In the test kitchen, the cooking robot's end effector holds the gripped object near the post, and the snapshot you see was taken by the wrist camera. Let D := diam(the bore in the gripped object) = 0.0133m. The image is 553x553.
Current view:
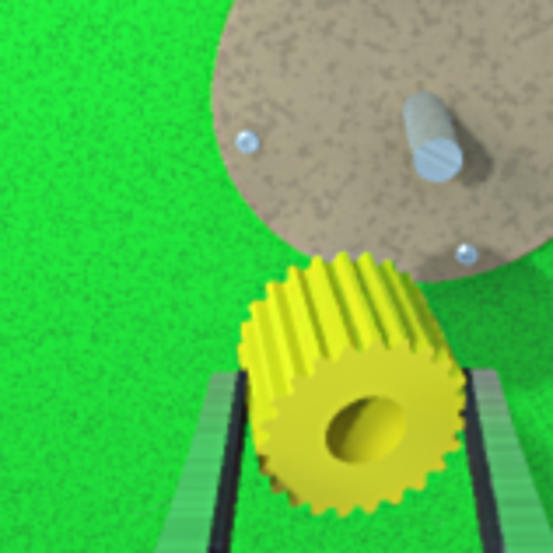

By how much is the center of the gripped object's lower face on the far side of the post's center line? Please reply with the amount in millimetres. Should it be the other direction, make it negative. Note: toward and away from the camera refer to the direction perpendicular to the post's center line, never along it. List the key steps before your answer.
Leading end at (334, 333), post at (438, 160)
Gap along the axis ≈ 41.4 mm
Pushed straight on, it lands at (328, 207)
Its miss has a component of 29.6 px away from the camera
Scale that way ≈ 3.9 px/mm
Offset = 29.6 / 3.9 = 7.6 mm
Answer: 7.6
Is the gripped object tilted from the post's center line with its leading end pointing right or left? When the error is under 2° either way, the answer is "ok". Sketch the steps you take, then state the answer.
Leading end at (334, 333)
20 mm back along its center line: (362, 418)
If it were straight, that would be at (338, 420)
The difference has a component of 23.6 px right
At about 6.26 px/mm, that's 23.6 / 6.26 = 3.8 mm
Its back end leans asin(3.8 / 20) = 11° that way, so its leading end points left
Answer: left
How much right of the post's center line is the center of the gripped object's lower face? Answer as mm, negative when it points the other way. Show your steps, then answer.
Leading end at (334, 333), post at (438, 160)
Gap along the axis ≈ 41.4 mm
Pushed straight on, it lands at (328, 207)
Its miss has a component of 115.4 px left
Scale that way ≈ 4.45 px/mm
Offset = 115.4 / 4.45 = 25.9 mm
Answer: -25.9
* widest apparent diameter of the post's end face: 48 px
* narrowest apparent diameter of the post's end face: 42 px
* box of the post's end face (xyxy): [414, 138, 462, 181]
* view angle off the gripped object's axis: 42°
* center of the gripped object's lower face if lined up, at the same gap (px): (471, 276)
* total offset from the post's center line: 27.0 mm
